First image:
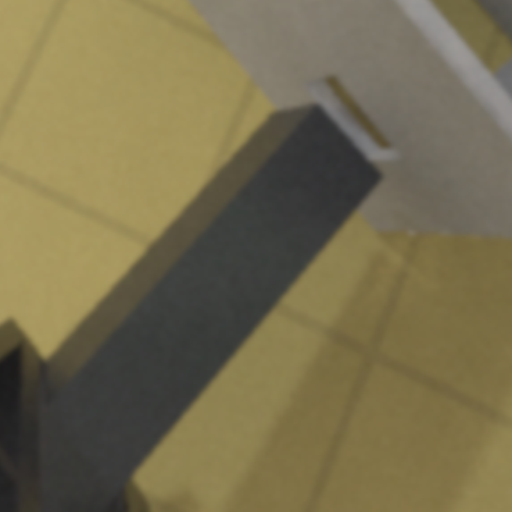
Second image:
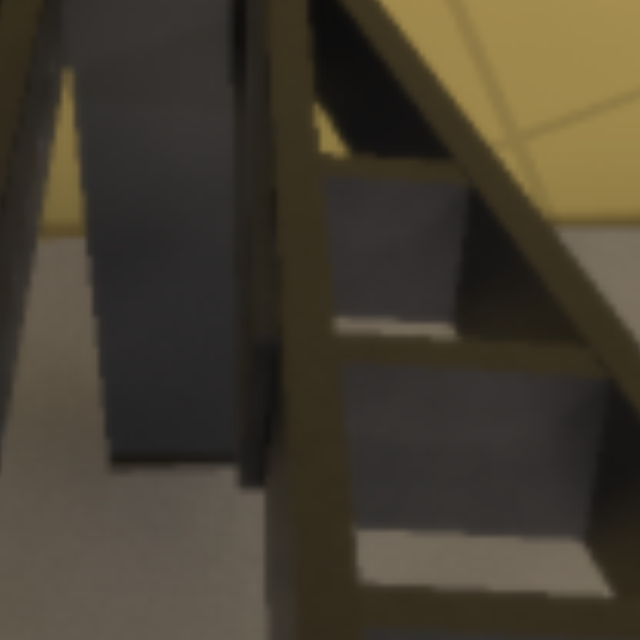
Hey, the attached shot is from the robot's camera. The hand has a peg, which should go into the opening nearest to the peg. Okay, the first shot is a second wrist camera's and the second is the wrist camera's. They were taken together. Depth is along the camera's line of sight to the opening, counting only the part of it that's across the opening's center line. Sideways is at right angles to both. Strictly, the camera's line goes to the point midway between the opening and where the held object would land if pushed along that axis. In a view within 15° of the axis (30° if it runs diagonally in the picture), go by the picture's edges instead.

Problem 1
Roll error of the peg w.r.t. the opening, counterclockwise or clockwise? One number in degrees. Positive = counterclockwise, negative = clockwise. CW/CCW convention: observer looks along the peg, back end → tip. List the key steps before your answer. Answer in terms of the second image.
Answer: Across its tip, its midline runs from (112, 396) to (242, 396)
Matched to the opening, that would run from (111, 402) to (242, 389)
So it's rolled about 6° clockwise
Answer: -6
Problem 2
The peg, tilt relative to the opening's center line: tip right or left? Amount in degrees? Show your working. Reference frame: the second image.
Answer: Tip at (177, 396)
30 mm back along its center line: (160, 107)
If it were straight, that would be at (204, 47)
The difference has a component of 39.0 px left
At about 16.79 px/mm, that's 39.0 / 16.79 = 2.3 mm
Its back end leans asin(2.3 / 30) = 4° that way, so its tip points right
Answer: 4° right
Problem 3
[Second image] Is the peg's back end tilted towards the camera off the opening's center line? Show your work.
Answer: If it were straight, the peg would be seen about 43° from end-on
It's seen about 33° from end-on
Its back end leans 43 - 33 = 10° towards the camera, so its tip points away from the camera
Answer: yes
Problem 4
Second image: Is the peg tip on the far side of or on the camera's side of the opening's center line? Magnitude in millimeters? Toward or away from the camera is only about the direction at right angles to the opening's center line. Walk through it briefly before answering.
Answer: The second image: tip at (177, 396), opening at (173, 419)
The first image: tip at (326, 143), opening at (350, 119)
Let g be the gap along the axis, d the offset away from the second image's camera, and s the offset to the right in the second image
s ≈ 0.2 mm
In the second image it looks 1.5 mm out along the axis: 0.68 g + 0.73 d = 1.5
In the first image it looks 3.1 mm out along the axis: 0.96 g + 0.28 d - 0.08 s = 3.1
Solving: g = 3.6 mm, d = -1.3 mm
Answer: 1.3 mm to the camera's side
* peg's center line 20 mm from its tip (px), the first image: (185, 303)
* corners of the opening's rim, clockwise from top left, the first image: (302, 83), (334, 74), (402, 158), (365, 161)
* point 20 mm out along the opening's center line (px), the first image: (187, 258)
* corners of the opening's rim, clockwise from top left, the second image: (102, 370), (234, 366), (247, 469), (108, 474)
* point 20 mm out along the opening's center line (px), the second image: (190, 201)
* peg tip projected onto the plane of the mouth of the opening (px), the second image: (174, 432)
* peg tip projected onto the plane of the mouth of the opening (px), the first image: (355, 118)
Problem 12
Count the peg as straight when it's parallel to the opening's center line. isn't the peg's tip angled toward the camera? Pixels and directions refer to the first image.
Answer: no
